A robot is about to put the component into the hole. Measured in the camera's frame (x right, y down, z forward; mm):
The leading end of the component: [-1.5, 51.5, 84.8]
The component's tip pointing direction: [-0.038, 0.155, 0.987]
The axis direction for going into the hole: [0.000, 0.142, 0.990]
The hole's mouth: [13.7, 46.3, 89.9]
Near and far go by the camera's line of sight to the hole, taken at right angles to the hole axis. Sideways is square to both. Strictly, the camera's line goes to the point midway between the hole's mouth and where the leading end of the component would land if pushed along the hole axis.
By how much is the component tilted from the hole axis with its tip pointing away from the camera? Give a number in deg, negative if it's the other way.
0.4

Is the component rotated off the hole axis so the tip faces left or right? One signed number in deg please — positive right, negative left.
-2.2

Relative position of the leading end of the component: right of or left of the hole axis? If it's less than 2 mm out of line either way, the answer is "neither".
left

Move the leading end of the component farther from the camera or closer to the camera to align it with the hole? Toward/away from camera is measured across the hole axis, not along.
closer
